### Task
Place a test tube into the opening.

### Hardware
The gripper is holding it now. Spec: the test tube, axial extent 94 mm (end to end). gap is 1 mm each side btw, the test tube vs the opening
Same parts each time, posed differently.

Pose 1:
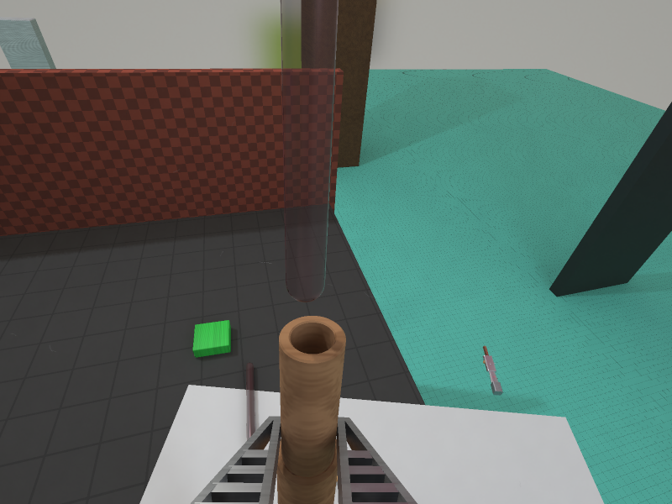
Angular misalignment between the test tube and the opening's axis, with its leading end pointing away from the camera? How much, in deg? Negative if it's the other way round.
0
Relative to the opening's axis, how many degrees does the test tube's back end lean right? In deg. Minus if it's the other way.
0
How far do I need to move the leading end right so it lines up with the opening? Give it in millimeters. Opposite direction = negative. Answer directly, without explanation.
1.9
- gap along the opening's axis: 9.8 mm

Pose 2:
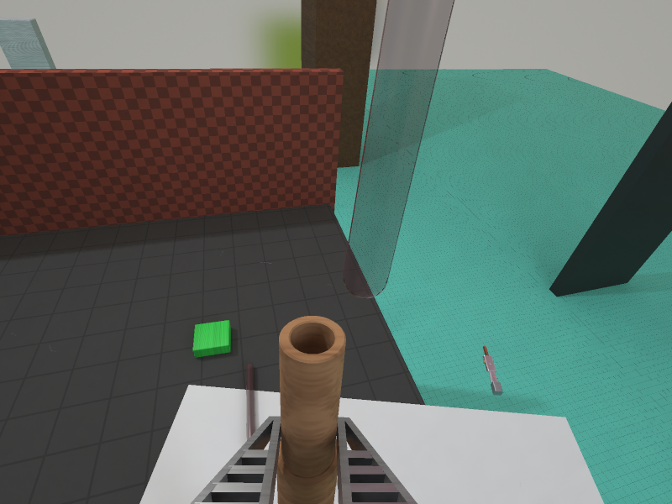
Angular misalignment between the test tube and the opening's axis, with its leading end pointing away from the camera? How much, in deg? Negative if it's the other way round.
-1
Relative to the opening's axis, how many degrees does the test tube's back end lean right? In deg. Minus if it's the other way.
4
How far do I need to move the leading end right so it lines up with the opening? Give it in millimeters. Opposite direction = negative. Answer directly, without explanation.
-9.3
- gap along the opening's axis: 17.0 mm

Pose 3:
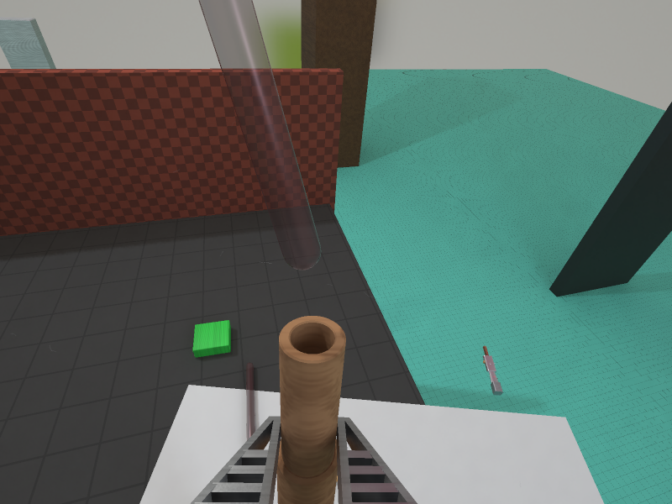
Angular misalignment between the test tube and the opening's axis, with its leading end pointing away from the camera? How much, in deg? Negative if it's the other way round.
-6
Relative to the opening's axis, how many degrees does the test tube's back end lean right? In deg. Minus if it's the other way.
-17
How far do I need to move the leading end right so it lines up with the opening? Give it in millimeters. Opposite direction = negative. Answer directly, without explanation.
1.8
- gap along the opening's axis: 15.0 mm

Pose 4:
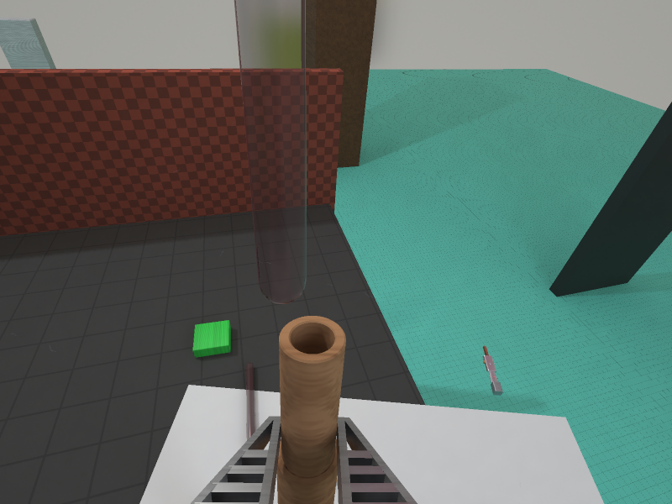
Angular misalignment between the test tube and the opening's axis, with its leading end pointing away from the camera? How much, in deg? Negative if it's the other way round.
1
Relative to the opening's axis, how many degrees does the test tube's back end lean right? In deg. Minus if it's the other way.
-1
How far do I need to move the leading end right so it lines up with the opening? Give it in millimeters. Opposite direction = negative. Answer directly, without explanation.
6.0
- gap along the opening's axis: 16.6 mm

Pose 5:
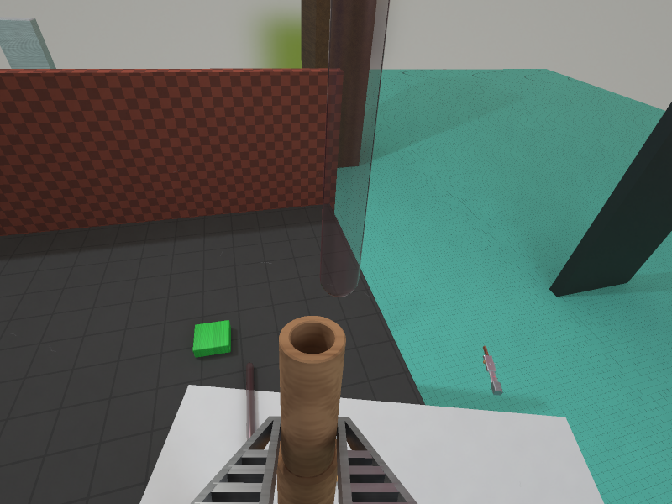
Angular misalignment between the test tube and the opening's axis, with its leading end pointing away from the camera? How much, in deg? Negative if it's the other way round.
2
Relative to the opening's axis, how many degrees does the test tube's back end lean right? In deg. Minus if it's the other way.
0
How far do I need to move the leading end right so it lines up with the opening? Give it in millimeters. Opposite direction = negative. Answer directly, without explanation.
-5.0
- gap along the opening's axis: 11.1 mm

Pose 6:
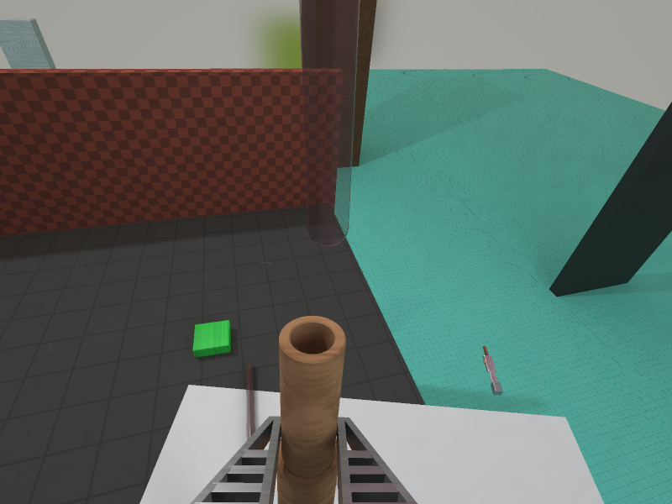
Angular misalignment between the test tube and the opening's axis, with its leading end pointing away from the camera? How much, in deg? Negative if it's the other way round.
8
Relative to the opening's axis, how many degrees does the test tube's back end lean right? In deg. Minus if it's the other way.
-3
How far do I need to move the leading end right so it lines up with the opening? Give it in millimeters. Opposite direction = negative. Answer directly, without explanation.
-2.3
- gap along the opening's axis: 22.0 mm
